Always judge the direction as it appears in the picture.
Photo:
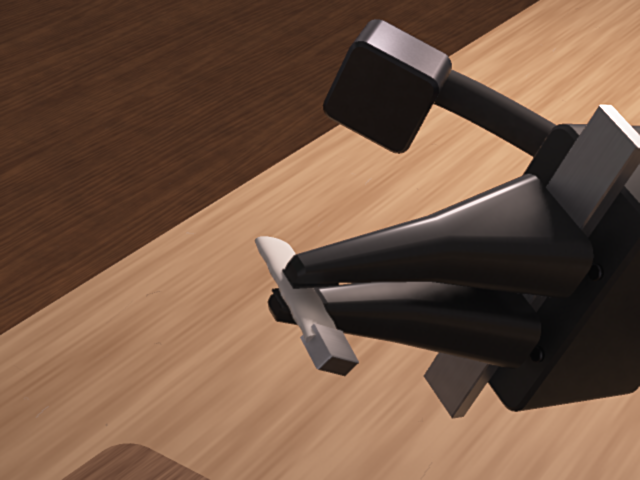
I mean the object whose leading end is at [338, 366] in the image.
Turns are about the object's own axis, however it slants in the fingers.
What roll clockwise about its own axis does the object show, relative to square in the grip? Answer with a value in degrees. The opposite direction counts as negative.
19
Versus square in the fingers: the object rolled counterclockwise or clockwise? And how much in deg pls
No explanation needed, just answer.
19 degrees clockwise
